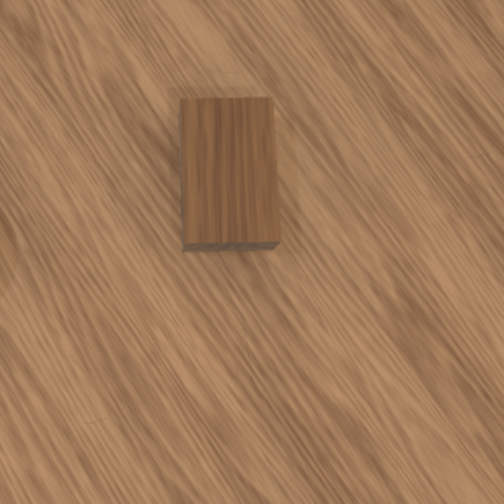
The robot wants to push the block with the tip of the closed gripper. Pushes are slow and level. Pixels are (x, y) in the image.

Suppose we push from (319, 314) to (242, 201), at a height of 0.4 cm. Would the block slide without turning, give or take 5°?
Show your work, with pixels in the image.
In the image, it goes mostly up.
The center of mass is at (227, 175). Projected to the push's height, it's at (225, 180).
The push's line passes through the center of mass.
Pushing up, through the center of mass, slides it with almost no turn.
Answer: Yes.
